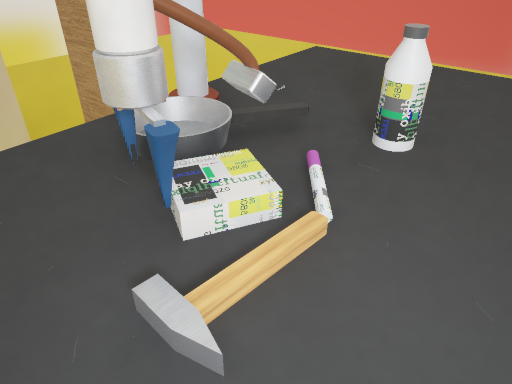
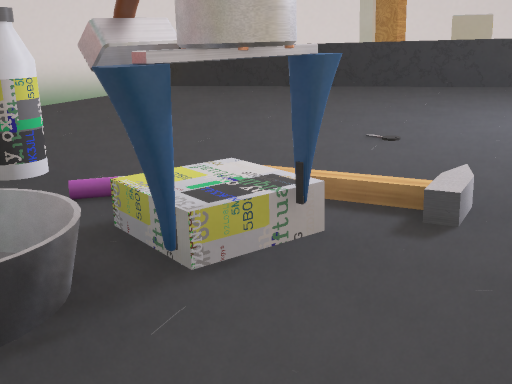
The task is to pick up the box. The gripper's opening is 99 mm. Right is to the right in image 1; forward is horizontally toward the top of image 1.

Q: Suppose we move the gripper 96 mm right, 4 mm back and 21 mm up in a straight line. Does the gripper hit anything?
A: Yes
